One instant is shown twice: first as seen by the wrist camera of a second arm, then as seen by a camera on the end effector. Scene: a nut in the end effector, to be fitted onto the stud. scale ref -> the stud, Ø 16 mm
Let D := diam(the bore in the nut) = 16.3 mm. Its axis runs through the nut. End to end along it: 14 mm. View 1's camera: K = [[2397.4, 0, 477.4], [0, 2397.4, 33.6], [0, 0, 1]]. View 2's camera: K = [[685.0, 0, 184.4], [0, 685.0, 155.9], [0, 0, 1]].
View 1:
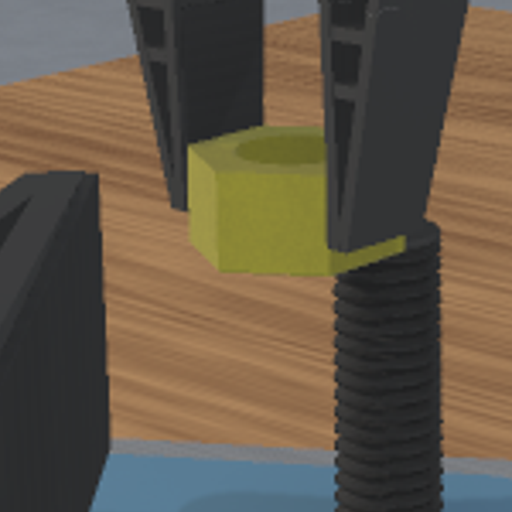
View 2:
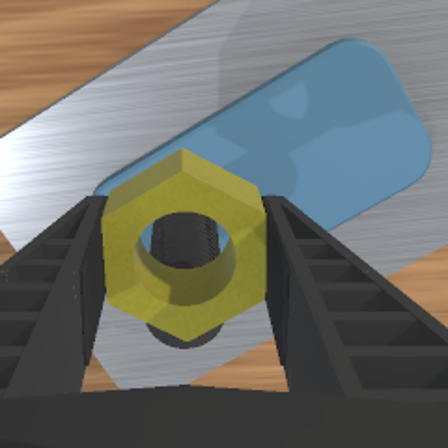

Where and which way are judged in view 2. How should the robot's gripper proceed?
Move the nut 17.9 mm away from the viewer. Then guide it straight on.
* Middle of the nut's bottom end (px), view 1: x=296, y=247
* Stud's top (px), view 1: x=386, y=228
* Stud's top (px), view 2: x=184, y=313
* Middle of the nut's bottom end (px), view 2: x=184, y=227
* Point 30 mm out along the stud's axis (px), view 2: x=184, y=417
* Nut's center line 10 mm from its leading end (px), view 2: x=184, y=250
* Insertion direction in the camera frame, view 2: [0.00, -0.28, 0.96]
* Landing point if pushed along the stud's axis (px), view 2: x=184, y=224
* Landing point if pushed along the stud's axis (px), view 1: x=296, y=256
